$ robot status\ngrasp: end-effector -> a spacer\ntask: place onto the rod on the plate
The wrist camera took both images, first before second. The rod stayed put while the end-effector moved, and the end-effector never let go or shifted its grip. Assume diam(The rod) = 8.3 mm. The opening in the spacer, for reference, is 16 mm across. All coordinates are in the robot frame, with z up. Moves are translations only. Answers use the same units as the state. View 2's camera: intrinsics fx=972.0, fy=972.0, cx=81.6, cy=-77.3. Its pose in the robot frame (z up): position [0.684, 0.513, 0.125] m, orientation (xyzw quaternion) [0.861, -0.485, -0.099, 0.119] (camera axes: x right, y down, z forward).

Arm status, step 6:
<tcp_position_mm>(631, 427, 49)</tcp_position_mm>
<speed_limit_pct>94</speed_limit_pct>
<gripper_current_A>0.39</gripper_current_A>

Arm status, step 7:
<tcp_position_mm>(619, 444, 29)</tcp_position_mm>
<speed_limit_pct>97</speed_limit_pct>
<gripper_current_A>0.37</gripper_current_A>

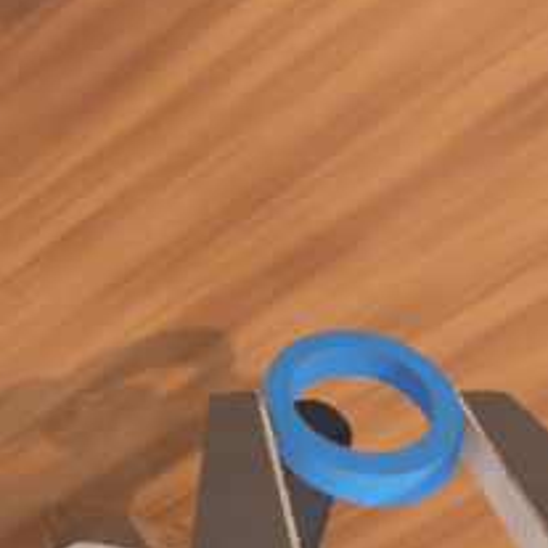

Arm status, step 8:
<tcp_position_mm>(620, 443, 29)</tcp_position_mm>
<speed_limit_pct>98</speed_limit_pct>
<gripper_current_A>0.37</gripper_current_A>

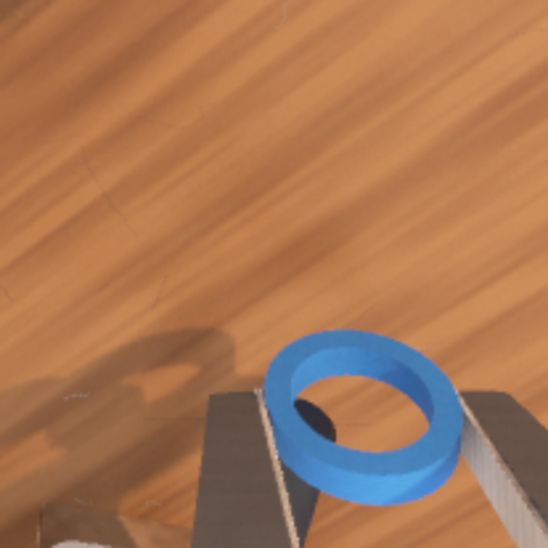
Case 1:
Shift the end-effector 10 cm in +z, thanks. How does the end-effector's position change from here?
(0, 0, 100)
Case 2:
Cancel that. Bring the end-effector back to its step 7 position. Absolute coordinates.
(619, 444, 29)
